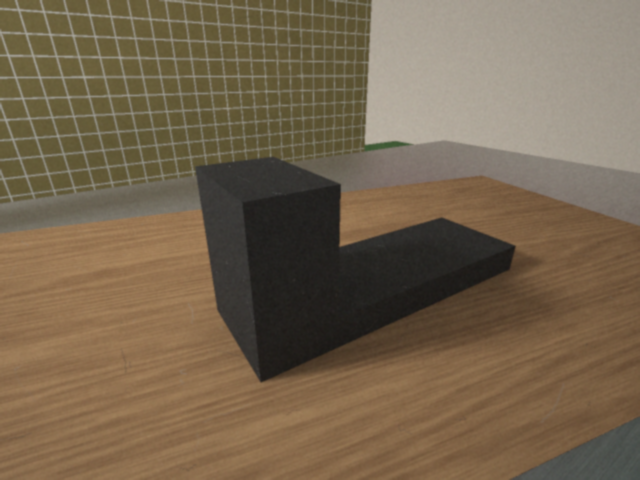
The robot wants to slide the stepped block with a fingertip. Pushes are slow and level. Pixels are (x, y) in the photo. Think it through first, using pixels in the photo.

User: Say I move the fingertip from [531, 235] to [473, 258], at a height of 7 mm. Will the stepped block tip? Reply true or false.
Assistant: Center of mass: [336, 263]
The push is 7 mm up, and the edge of the base is 51 mm past the center of mass.
Tipping takes table friction over about 7.3, and most tables have less.
Answer: false
